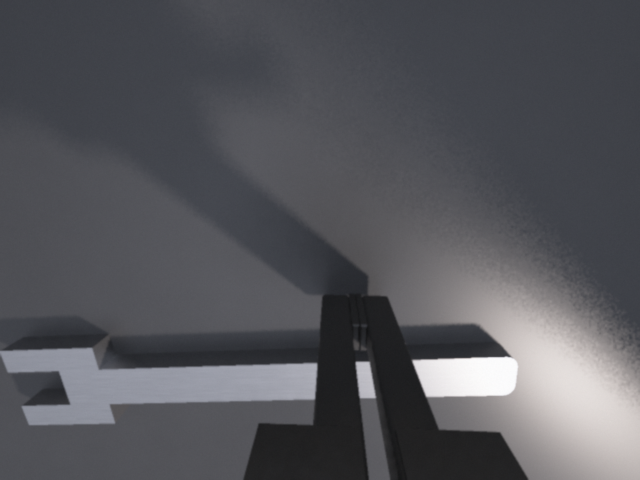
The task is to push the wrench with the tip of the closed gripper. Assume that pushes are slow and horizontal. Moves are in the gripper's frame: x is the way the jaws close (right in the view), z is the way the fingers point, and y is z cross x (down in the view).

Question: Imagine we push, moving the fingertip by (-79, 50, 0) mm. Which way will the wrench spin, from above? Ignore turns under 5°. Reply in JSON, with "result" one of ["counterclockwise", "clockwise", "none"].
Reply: {"result": "none"}

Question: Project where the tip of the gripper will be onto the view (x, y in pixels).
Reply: (180, 397)
